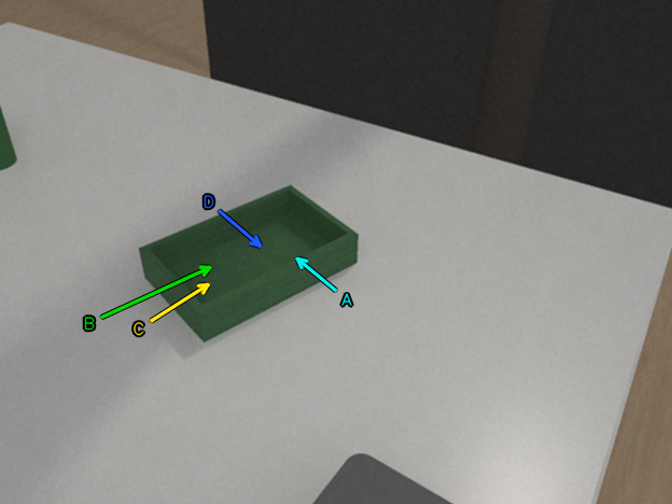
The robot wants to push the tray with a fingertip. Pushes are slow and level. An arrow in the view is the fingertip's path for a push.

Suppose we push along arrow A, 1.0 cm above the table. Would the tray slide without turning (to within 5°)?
No
